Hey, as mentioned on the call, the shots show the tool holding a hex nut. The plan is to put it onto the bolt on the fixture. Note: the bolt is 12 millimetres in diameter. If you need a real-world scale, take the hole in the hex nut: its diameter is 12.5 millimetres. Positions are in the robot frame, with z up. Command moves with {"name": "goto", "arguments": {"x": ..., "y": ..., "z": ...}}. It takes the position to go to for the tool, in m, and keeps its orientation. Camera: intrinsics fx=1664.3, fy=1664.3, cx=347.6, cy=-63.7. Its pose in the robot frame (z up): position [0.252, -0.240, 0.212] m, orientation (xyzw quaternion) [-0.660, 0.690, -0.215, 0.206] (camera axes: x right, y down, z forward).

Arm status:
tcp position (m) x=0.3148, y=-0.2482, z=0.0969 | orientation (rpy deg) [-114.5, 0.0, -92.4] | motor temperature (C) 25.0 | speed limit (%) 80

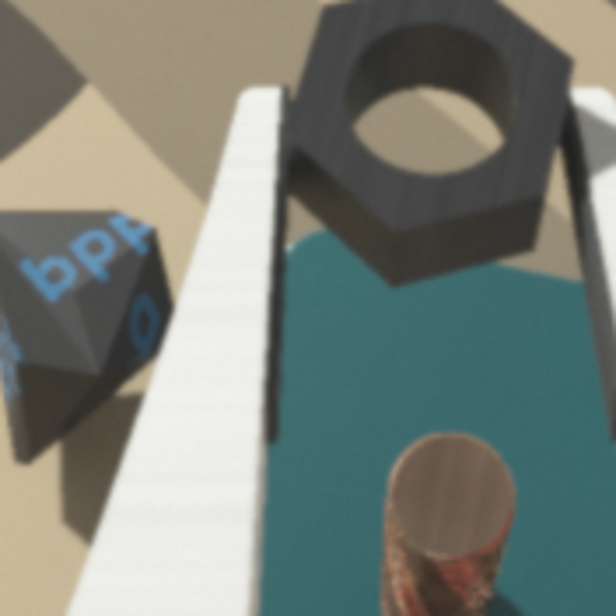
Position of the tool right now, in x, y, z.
x=0.3148, y=-0.2482, z=0.0969
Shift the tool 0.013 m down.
{"name": "goto", "arguments": {"x": 0.3148, "y": -0.2482, "z": 0.0839}}
